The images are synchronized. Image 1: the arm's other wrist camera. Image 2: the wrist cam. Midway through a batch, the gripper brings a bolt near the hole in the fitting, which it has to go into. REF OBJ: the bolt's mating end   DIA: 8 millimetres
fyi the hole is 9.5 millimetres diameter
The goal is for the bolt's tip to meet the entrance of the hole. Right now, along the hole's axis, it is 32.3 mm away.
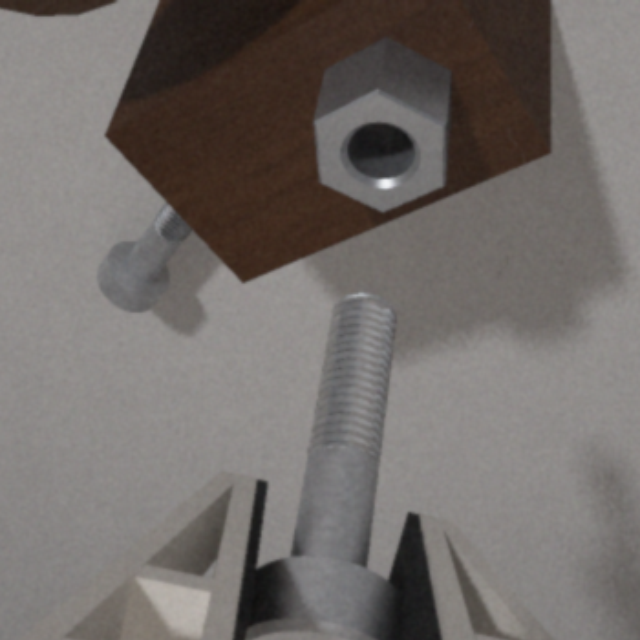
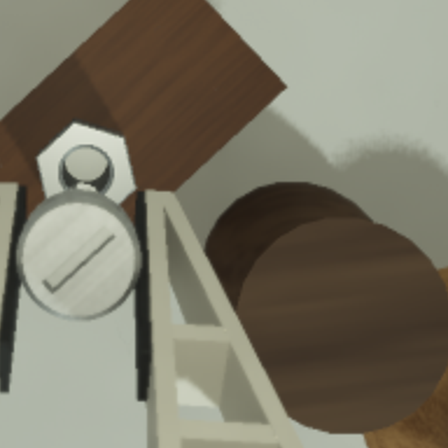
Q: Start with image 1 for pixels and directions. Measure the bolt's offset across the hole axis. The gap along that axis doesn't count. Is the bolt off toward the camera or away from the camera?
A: toward the camera
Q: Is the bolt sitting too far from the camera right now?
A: No
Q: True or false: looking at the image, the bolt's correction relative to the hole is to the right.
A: False
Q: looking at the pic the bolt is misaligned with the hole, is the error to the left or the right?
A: to the right
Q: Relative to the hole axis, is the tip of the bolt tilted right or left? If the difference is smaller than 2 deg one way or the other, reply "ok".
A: ok
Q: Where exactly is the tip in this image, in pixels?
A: (364,314)
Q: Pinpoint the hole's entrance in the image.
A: (380,156)
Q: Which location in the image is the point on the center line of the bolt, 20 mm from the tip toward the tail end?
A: (345,448)
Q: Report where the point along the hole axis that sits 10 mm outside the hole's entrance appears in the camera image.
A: (373,203)
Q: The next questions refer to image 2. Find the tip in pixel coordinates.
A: (80,206)
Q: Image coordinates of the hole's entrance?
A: (86,172)
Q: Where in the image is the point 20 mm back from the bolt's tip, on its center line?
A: (79,226)
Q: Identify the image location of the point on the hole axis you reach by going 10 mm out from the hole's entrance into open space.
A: (85,178)
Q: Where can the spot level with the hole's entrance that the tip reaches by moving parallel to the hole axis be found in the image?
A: (81,183)
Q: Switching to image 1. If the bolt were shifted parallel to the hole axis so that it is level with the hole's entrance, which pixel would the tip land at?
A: (389,144)
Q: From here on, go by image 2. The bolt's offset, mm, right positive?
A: -0.8 mm
